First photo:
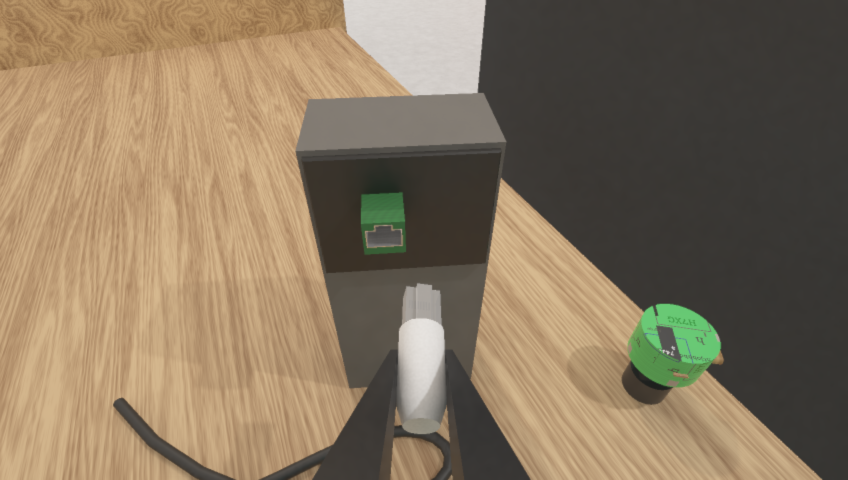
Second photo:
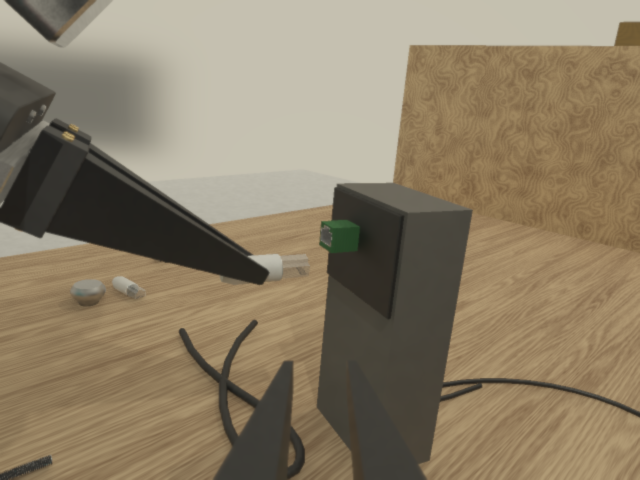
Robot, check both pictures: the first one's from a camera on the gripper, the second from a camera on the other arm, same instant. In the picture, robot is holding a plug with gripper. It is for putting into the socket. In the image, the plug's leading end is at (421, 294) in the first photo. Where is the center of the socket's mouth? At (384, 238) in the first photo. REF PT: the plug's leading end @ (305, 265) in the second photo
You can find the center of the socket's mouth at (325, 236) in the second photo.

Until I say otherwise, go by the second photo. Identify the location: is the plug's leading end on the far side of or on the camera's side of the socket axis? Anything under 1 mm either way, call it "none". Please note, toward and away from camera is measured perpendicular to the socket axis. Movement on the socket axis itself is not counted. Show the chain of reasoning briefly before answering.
The second photo: tip at (305, 265), socket at (325, 236)
The first photo: tip at (421, 294), socket at (384, 238)
Let g be the gap along the axis, d the offset away from the second photo's camera, and s the offset downward in the second photo
s ≈ 14.6 mm
In the second photo it looks 11.7 mm out along the axis: 0.89 g + 0.46 d - 0.01 s = 11.7
In the first photo it looks 12.1 mm across the axis (right is positive): -0.93 d + 0.38 s = 12.1
Solving: g = 17.0 mm, d = -7.0 mm
Final answer: Camera's side
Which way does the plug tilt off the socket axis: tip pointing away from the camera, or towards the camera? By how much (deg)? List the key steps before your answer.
Tip at (305, 265)
20 mm back along its center line: (269, 268)
If it were straight, that would be at (271, 268)
The difference has a component of 1.2 px away from the camera
At about 0.69 px/mm, that's 1.2 / 0.69 = 1.7 mm
Its rear end leans asin(1.7 / 20) = 5° that way, so its tip points towards the camera
Final answer: Towards, 5°
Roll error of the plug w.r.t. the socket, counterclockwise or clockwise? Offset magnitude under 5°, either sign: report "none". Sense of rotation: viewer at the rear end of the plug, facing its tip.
Clockwise
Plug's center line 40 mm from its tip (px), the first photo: (421, 406)
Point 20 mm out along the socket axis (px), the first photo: (385, 279)
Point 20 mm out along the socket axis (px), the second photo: (293, 239)
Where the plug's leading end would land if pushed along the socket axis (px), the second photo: (334, 262)
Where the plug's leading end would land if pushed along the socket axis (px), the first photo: (417, 259)
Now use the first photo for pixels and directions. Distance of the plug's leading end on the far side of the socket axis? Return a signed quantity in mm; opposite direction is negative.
+11.6
